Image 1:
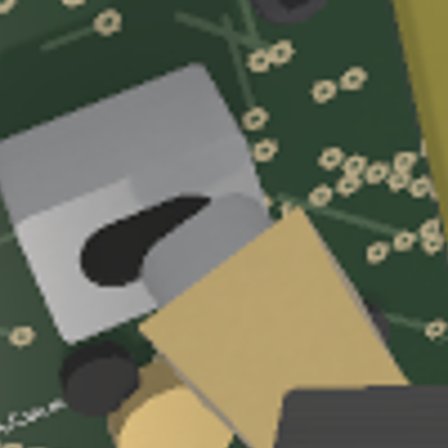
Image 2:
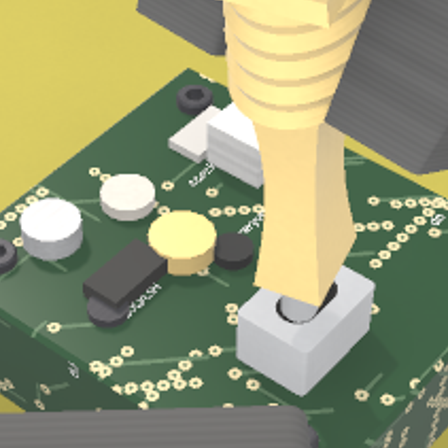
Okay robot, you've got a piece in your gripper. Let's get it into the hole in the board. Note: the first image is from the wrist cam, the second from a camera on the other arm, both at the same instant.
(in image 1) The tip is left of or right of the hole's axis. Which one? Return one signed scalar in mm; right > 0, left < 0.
2

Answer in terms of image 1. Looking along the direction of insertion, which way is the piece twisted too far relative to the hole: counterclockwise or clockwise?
counterclockwise

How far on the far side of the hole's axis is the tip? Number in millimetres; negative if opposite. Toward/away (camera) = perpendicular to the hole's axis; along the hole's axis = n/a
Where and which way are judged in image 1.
-1

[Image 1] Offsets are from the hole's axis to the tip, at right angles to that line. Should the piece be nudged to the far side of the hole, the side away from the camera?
Yes

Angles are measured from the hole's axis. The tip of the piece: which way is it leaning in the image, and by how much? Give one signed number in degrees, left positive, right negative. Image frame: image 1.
7°

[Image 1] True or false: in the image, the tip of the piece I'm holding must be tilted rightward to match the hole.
True

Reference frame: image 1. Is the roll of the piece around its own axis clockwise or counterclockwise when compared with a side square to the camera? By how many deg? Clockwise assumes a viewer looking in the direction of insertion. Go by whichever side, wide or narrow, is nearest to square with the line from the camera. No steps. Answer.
0°

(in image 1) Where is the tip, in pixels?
(200, 242)

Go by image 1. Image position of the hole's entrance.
(151, 241)

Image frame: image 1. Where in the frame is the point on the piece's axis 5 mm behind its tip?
(244, 300)

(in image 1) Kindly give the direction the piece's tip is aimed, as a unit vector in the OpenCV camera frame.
[-0.53, -0.45, 0.72]

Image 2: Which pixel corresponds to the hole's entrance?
(306, 298)

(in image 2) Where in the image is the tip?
(306, 296)

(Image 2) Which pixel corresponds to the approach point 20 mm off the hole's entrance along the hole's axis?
(320, 148)

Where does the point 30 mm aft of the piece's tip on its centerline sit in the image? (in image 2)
(303, 74)

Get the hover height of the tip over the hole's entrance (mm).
3 mm

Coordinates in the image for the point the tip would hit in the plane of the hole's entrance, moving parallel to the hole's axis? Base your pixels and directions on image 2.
(304, 315)

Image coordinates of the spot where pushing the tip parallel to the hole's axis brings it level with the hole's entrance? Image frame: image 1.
(183, 208)
